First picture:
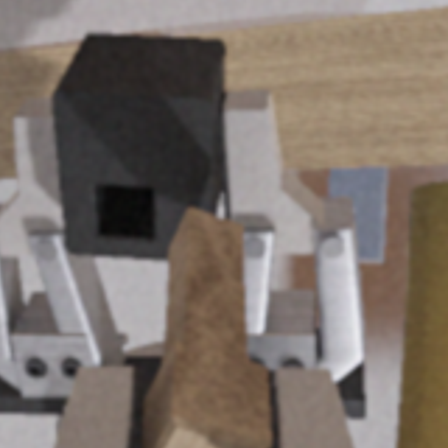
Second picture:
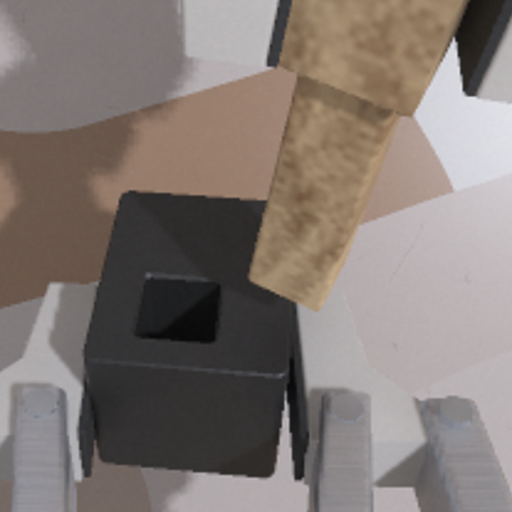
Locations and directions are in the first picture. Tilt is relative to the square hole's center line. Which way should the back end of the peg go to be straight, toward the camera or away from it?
Toward the camera, by 3°.
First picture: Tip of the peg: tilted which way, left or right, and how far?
7° to the left
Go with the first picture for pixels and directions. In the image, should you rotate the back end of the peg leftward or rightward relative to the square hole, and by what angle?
Leftward, 7°
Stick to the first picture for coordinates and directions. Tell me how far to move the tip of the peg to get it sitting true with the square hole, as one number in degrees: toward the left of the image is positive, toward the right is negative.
-7°
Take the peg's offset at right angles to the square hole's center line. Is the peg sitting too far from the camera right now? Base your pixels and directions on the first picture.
No
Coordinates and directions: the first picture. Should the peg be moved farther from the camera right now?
Yes
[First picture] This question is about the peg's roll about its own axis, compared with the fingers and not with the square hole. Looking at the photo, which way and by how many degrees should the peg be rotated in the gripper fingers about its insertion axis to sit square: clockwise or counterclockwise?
counterclockwise, 21°
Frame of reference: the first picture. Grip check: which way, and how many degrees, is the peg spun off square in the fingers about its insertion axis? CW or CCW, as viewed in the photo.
CW 21°
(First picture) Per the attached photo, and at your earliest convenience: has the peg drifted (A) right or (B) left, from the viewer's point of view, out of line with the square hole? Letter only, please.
A
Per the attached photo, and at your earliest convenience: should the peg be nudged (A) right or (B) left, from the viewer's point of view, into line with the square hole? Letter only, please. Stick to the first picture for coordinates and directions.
B
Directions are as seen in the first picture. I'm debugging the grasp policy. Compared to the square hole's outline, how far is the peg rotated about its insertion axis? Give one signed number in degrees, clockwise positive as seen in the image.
21°
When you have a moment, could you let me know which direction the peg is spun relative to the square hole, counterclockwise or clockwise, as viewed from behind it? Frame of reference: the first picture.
Clockwise
